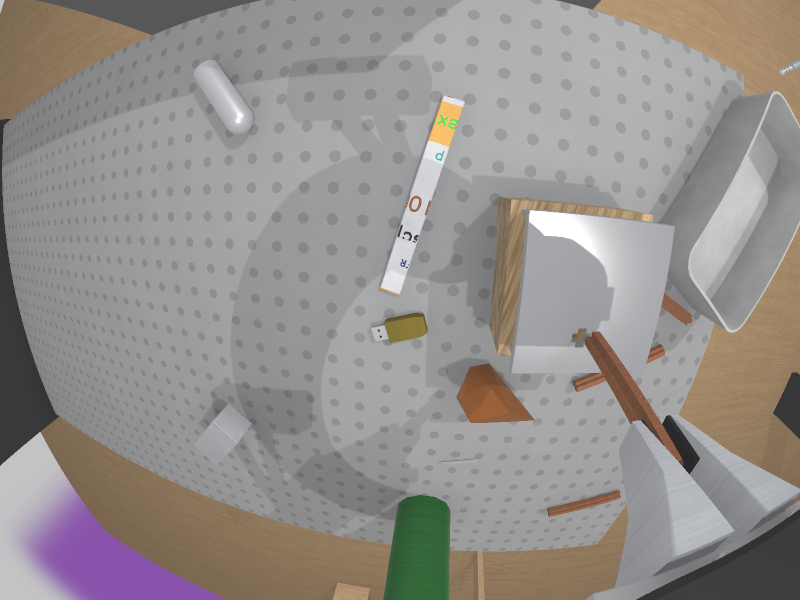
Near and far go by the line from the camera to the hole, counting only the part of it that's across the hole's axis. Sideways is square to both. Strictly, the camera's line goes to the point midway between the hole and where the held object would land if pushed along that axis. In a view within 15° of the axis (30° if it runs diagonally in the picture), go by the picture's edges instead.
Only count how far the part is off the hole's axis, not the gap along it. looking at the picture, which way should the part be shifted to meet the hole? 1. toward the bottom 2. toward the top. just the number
1
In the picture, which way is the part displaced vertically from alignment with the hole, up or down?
Up
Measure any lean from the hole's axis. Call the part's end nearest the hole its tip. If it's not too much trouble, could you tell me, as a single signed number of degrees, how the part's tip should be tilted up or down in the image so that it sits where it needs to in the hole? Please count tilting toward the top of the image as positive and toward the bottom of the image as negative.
-4°
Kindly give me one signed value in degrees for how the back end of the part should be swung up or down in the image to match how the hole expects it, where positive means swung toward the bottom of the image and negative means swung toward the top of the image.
-4°
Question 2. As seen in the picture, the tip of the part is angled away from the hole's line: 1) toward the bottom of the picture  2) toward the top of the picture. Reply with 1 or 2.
2
